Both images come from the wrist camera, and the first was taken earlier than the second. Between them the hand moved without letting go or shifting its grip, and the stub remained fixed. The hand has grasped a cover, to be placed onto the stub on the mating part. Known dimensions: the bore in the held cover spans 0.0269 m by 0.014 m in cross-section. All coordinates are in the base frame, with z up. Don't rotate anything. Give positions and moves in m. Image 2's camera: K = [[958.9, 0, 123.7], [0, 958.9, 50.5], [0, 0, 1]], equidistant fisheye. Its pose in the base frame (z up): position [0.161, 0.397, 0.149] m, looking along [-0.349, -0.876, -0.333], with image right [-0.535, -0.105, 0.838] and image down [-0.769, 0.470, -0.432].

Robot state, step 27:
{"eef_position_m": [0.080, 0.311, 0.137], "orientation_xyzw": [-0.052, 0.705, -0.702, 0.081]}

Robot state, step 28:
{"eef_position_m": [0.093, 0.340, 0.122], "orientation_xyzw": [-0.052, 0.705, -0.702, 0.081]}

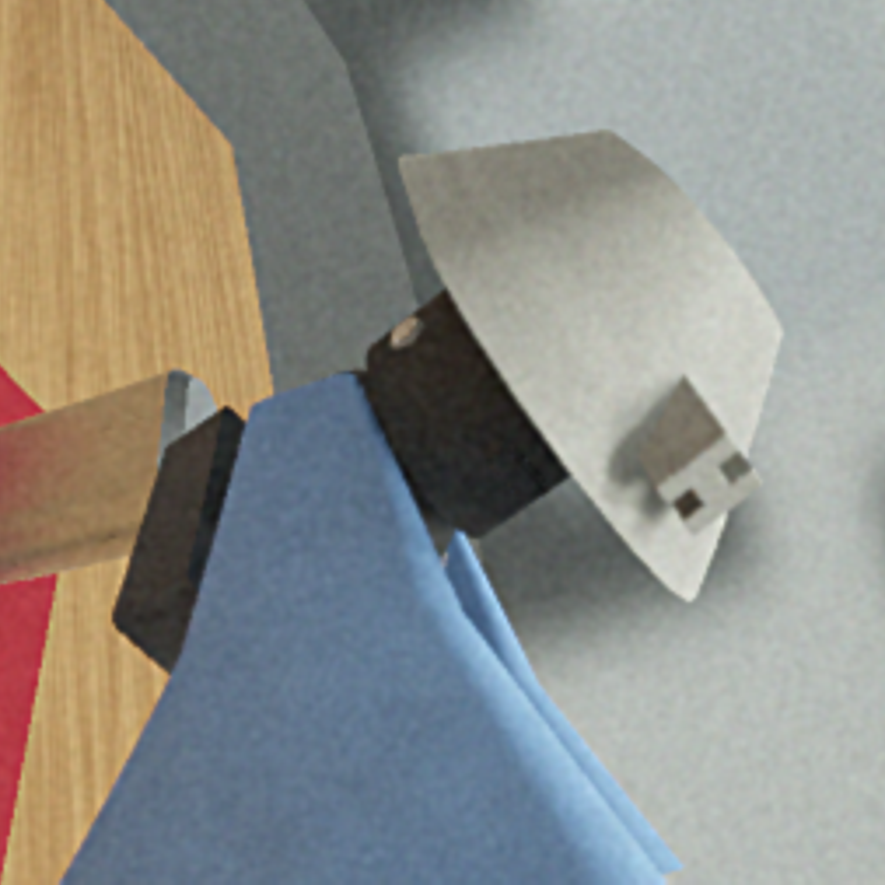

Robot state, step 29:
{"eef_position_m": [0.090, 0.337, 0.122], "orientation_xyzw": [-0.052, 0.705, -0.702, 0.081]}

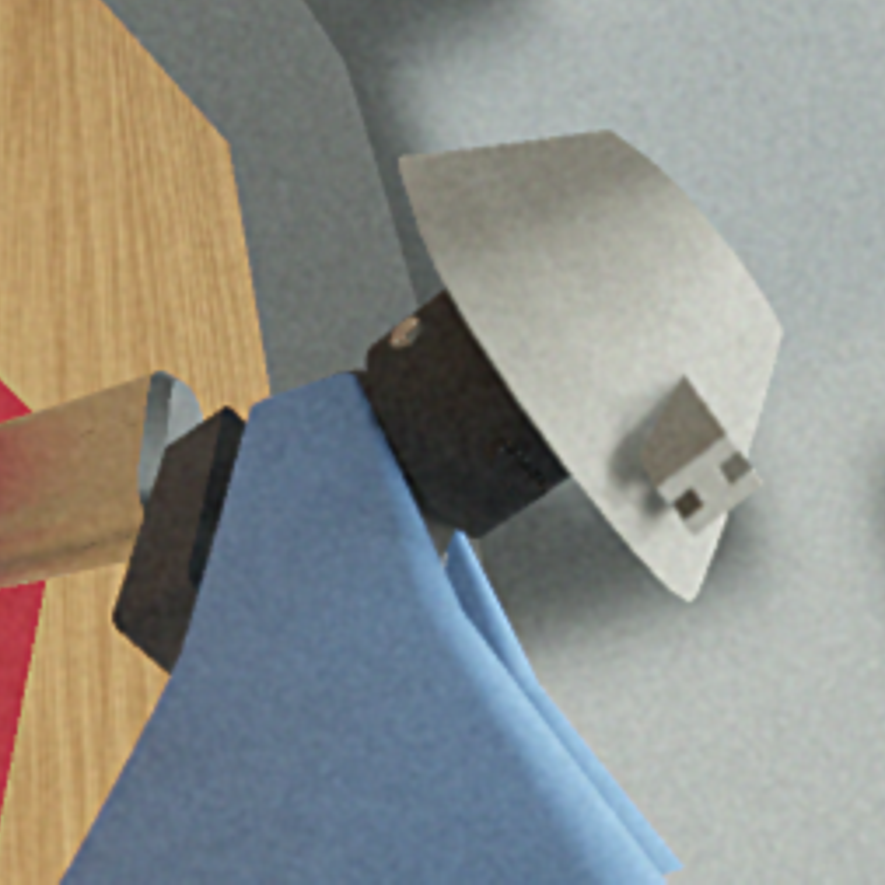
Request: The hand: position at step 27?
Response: [0.080, 0.311, 0.137]
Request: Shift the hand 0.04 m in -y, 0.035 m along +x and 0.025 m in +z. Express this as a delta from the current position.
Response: [0.035, -0.040, 0.025]
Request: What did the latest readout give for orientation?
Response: [-0.052, 0.705, -0.702, 0.081]
